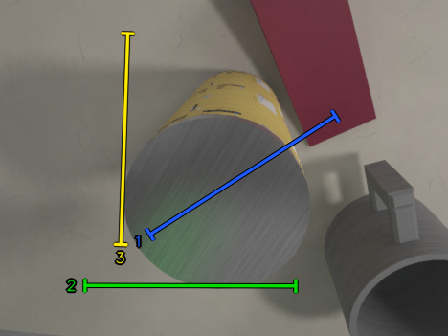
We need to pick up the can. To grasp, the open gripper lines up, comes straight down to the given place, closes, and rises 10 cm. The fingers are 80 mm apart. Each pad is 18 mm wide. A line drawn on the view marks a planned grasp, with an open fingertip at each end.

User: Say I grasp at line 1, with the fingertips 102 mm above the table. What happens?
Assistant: It's held firmly, and lifts cleanly.
